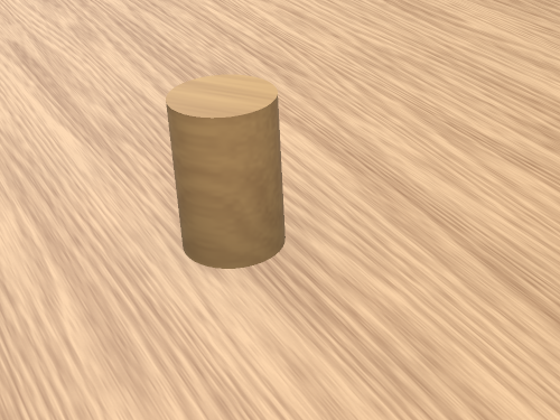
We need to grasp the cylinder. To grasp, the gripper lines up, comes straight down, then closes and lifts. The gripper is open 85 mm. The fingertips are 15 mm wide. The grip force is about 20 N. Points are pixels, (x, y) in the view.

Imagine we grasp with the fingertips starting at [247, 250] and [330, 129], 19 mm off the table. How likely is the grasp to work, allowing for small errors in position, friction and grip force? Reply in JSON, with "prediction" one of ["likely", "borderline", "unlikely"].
{"prediction": "borderline"}
